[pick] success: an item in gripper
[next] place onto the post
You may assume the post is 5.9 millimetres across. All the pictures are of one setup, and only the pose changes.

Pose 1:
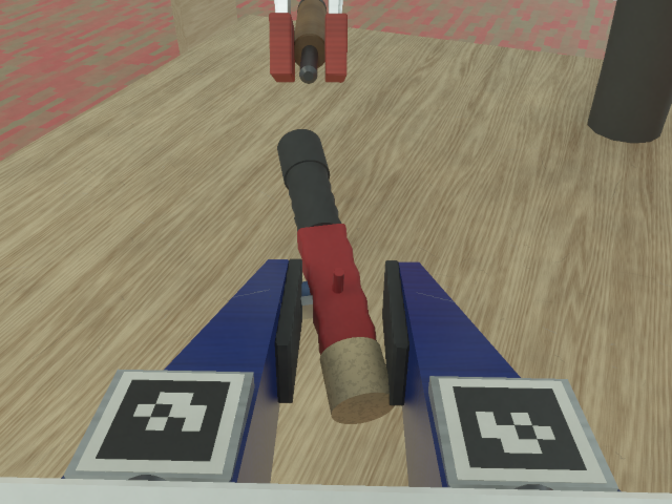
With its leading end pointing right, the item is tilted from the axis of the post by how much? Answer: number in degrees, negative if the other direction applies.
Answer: -12
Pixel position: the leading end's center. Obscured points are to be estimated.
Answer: (299, 146)

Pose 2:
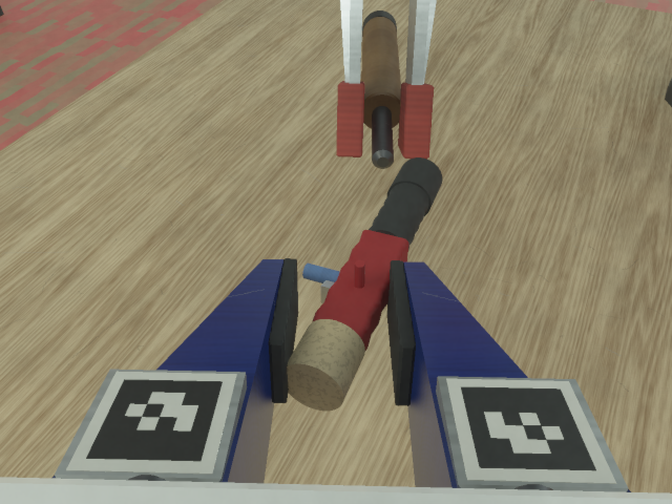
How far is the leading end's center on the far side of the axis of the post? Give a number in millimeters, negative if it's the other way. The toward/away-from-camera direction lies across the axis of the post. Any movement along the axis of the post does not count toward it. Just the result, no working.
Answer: -1.7
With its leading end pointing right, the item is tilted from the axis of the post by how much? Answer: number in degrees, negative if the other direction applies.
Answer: 18
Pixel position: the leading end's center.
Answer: (421, 176)

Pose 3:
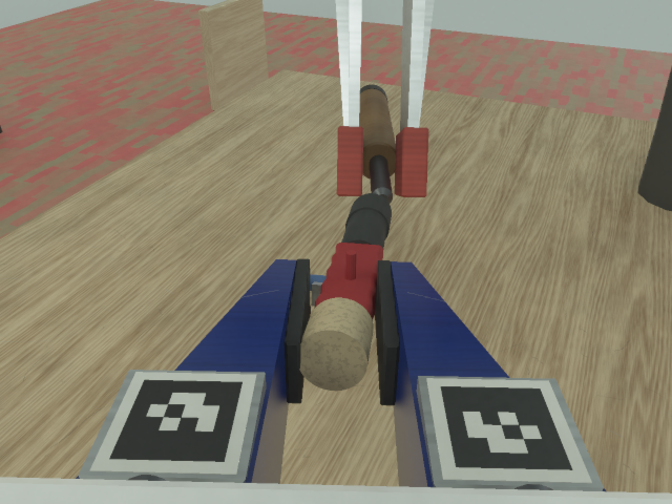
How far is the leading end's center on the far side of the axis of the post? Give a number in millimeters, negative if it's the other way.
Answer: -0.4
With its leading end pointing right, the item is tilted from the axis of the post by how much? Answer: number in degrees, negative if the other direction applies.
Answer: 6
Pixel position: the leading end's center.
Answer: (371, 212)

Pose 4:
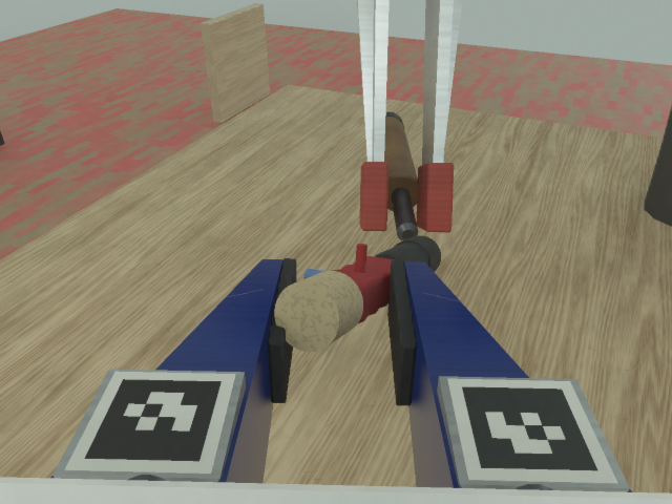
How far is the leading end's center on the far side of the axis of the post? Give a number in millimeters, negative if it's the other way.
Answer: 2.3
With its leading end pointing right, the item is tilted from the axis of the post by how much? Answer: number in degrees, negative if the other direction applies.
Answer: 17
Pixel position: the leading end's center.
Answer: (421, 255)

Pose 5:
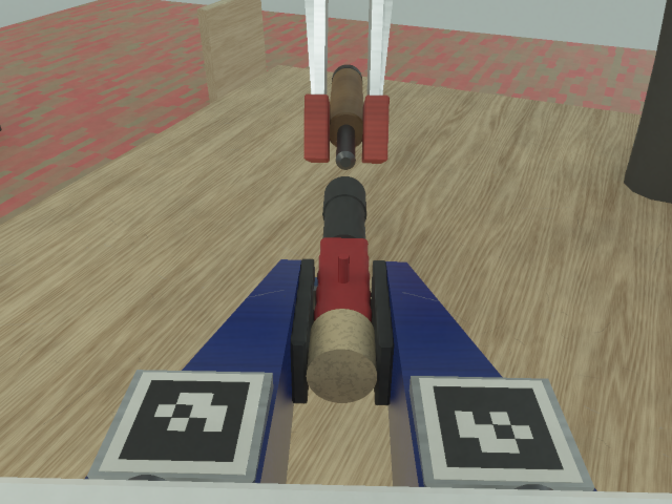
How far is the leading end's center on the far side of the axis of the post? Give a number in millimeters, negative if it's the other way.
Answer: 0.0
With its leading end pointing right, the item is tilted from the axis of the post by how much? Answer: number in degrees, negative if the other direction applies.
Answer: 0
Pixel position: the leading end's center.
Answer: (345, 195)

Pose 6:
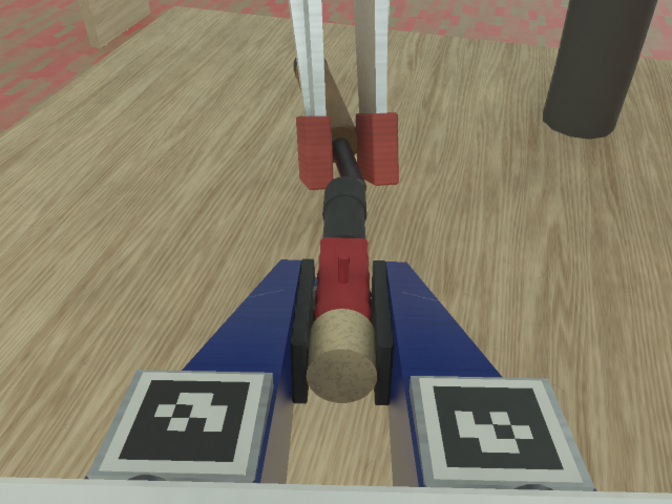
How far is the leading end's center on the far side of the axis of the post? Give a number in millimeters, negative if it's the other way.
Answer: -2.3
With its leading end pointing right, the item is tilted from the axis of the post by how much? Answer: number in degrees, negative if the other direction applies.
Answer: 8
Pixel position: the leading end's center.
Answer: (345, 195)

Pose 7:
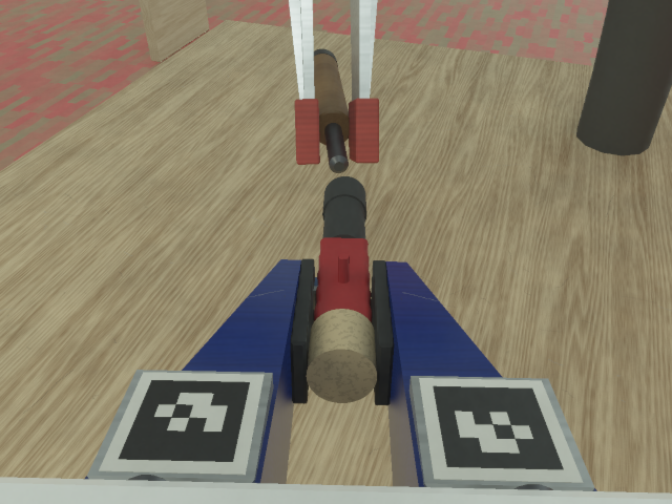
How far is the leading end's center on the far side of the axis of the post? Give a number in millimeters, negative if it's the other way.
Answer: -4.4
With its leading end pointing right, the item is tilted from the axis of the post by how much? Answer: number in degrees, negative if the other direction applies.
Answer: 4
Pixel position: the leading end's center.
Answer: (345, 195)

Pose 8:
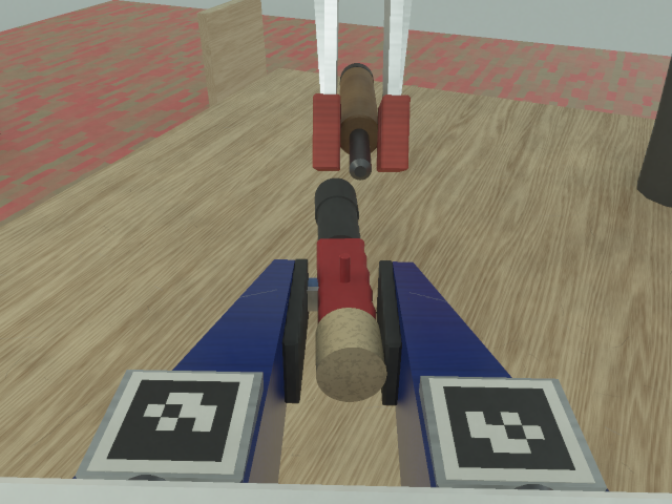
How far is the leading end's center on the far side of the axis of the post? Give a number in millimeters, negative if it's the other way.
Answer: 6.4
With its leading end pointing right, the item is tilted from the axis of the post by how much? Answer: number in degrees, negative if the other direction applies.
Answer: -3
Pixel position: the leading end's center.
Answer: (335, 196)
